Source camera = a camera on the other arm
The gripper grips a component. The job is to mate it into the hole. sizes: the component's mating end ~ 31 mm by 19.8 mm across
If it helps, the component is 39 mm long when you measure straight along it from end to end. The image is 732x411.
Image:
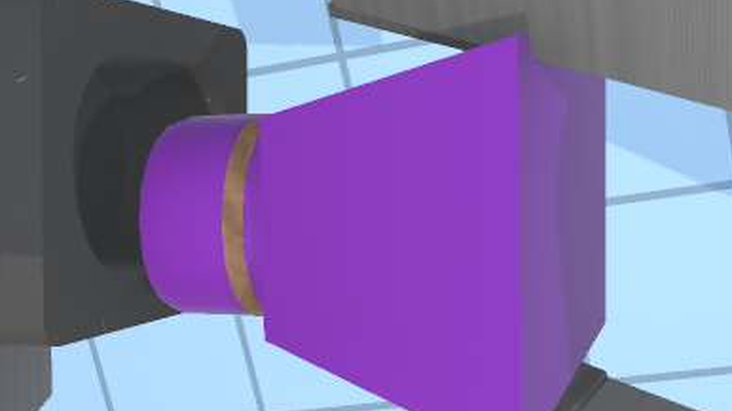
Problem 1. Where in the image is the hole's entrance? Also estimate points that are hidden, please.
(162, 163)
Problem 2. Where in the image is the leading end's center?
(208, 208)
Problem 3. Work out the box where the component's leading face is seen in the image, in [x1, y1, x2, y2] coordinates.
[139, 118, 263, 307]
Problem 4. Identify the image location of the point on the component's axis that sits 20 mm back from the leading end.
(392, 211)
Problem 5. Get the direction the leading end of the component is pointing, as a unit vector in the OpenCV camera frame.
[-0.99, -0.01, 0.15]
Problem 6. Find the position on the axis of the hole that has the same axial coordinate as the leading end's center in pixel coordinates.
(192, 163)
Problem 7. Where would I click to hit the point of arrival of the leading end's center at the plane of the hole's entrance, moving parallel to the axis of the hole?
(179, 208)
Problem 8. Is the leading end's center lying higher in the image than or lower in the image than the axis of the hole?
lower
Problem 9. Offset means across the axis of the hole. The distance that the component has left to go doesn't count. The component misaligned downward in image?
Yes
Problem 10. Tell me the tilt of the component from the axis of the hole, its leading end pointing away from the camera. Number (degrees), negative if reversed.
0
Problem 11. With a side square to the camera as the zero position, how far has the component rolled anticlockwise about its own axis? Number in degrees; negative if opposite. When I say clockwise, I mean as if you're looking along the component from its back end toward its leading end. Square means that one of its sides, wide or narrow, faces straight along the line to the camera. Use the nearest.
+6
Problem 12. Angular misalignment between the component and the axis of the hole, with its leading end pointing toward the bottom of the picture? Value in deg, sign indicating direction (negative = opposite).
-1
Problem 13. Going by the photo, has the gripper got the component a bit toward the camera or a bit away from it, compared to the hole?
A bit away from the camera, 3.8 mm.
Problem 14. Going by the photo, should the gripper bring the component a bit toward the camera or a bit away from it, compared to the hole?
A bit toward the camera, 3.8 mm.
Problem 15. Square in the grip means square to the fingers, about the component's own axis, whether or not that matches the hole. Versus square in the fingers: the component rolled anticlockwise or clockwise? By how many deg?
29° clockwise
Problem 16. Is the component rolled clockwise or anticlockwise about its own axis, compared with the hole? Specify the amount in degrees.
4° anticlockwise
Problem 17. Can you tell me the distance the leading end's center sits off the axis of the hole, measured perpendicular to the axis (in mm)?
6.0
